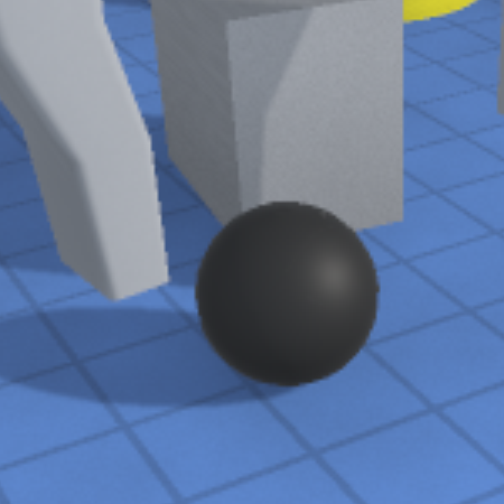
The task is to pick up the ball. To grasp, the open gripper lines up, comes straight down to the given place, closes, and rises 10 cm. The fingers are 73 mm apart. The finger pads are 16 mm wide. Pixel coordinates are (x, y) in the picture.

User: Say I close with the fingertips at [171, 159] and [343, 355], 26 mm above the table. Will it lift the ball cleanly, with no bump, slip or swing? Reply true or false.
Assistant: false
